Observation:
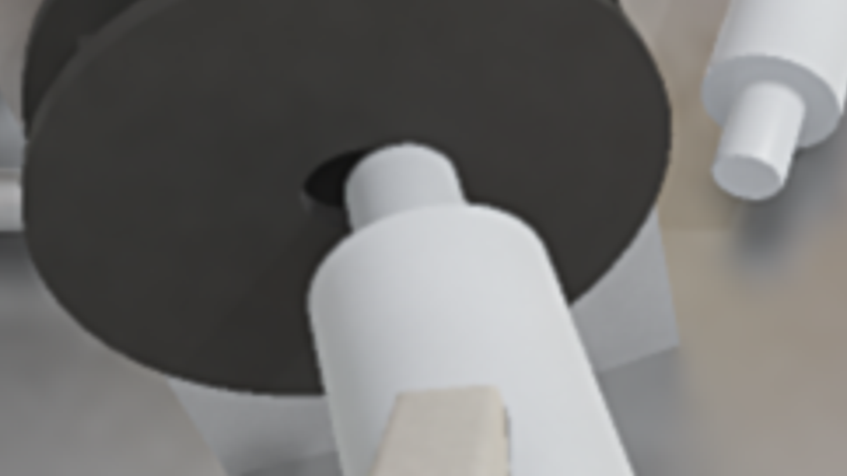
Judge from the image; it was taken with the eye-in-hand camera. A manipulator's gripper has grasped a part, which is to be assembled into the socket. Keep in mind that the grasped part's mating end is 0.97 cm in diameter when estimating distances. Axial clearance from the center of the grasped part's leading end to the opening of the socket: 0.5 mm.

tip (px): (399, 184)
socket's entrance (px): (360, 189)
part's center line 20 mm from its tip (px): (447, 349)
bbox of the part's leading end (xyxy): [348, 145, 451, 222]
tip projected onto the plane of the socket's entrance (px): (398, 180)
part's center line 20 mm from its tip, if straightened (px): (451, 360)
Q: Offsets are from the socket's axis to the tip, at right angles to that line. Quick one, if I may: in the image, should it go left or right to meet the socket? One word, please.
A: left
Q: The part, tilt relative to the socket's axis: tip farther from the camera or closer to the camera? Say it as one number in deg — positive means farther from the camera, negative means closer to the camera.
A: 4
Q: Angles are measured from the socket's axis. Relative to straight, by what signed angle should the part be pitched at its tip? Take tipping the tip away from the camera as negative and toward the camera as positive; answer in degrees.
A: +4°
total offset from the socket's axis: 3.5 mm
